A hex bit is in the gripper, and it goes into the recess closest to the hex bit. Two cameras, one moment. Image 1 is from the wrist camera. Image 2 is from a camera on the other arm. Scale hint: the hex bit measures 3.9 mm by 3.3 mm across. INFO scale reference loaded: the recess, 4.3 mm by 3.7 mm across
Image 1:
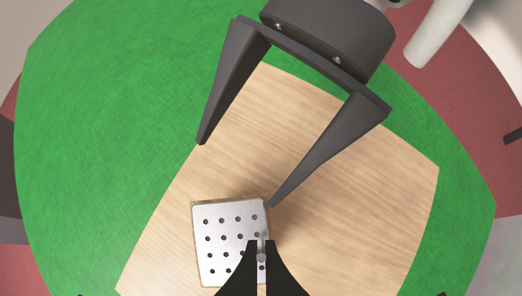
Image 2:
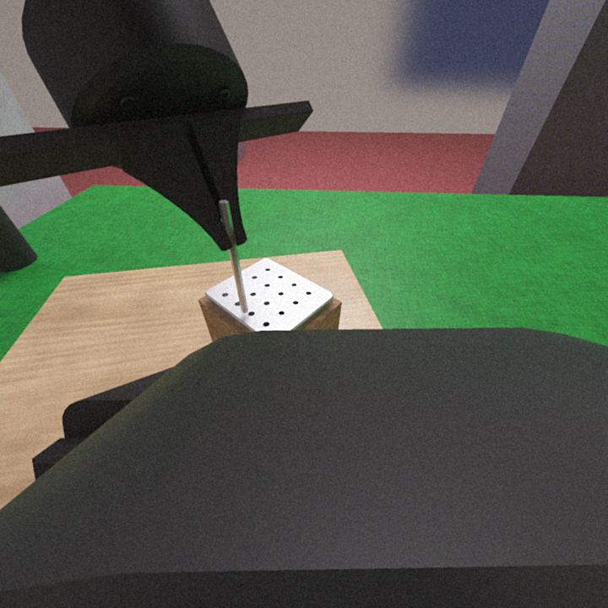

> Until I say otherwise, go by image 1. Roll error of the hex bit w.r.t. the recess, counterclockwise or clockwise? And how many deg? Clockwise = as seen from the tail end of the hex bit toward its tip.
Can't tell exactly from this view: somewhere between 32 degrees clockwise and 10 degrees counterclockwise. I'd look again from closer, or from another side.
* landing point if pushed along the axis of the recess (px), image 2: (245, 314)
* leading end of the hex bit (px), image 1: (261, 237)
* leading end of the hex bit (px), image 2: (244, 311)
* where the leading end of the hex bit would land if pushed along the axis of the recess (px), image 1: (261, 237)
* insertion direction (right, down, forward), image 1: [-0.01, 0.31, 0.95]
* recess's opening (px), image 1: (257, 234)
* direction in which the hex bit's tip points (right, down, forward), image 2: [0.00, 0.74, 0.68]
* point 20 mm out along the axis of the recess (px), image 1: (256, 238)
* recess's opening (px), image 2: (251, 313)

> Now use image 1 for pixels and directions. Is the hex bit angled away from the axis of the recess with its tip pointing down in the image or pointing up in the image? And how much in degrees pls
0 degrees

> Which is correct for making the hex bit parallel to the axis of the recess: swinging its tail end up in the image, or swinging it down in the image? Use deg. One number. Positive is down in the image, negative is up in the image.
0

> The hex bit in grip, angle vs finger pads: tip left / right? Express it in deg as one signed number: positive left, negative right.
0

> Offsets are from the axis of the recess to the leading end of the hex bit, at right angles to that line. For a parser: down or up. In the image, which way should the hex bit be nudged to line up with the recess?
up

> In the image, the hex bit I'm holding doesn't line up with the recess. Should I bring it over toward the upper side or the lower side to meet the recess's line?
upper
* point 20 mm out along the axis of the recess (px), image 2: (246, 284)
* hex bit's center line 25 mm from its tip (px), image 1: (261, 243)
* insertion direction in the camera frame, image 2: [0.00, 0.74, 0.68]
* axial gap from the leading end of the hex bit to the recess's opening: 2.2 mm
